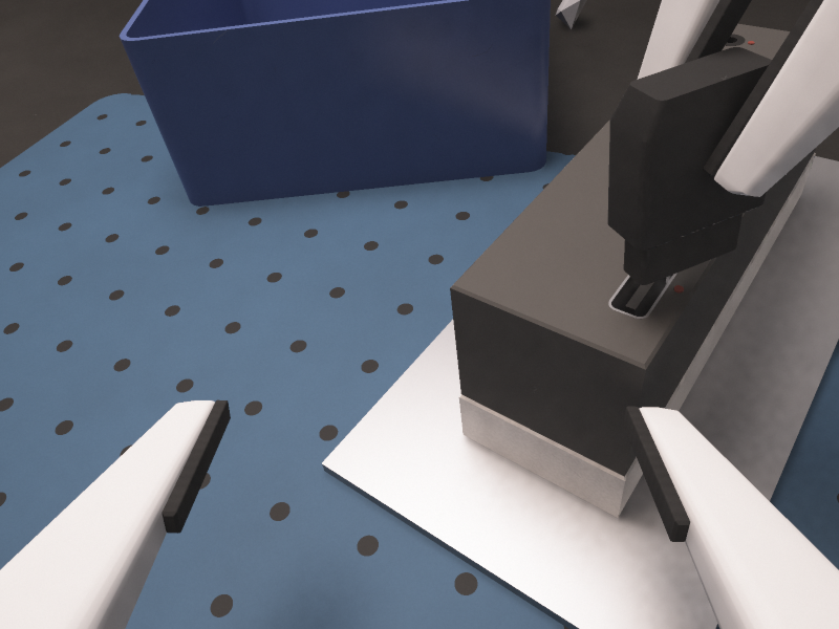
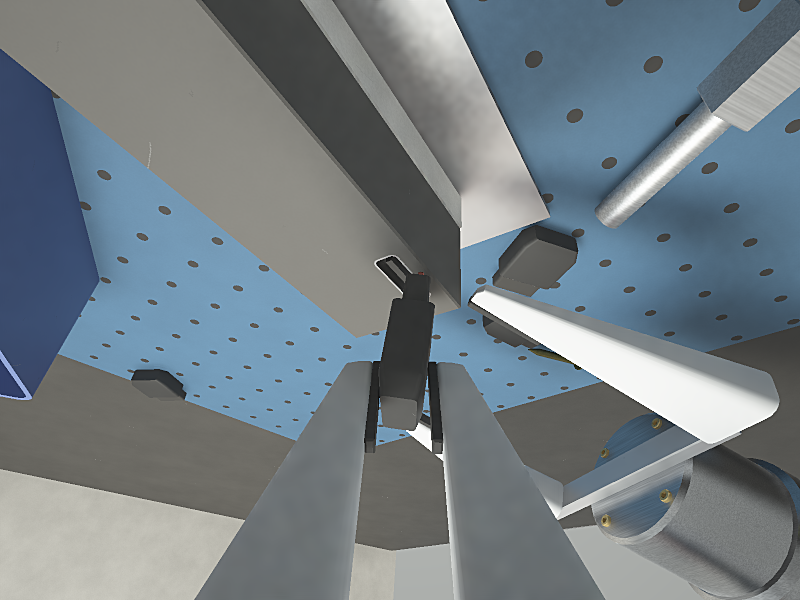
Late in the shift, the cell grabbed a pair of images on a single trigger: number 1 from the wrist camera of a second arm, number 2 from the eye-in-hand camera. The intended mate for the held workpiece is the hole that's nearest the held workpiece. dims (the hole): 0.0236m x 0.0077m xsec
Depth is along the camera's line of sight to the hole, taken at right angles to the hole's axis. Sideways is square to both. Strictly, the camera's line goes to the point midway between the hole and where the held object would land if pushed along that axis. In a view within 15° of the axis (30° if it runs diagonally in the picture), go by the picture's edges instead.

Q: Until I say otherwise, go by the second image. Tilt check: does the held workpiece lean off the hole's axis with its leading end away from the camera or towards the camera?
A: towards

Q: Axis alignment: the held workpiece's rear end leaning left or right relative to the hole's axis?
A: left

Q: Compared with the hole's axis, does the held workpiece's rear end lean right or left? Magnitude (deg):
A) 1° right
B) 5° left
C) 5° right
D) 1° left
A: B

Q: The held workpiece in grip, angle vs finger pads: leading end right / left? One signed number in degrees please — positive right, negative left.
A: 8

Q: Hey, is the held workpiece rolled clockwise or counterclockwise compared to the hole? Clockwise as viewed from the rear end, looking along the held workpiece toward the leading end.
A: clockwise

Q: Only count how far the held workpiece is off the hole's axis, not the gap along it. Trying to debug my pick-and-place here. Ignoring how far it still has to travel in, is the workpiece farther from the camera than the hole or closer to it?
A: Closer

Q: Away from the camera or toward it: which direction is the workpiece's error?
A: Toward the camera.
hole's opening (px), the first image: (648, 279)
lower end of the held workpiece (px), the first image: (679, 258)
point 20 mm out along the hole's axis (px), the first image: (662, 205)
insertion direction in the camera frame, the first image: [0.11, 0.70, 0.71]
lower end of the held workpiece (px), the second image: (417, 296)
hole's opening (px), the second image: (403, 279)
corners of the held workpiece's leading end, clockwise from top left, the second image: (406, 272), (430, 275), (427, 317), (405, 315)
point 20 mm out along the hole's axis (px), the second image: (399, 330)
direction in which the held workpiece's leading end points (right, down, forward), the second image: [0.15, -0.81, 0.57]
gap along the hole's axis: 8.7 mm
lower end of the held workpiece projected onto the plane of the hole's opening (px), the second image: (418, 275)
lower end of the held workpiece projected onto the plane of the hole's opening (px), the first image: (673, 289)

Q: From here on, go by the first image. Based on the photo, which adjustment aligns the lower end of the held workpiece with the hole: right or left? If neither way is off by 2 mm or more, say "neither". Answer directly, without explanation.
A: left
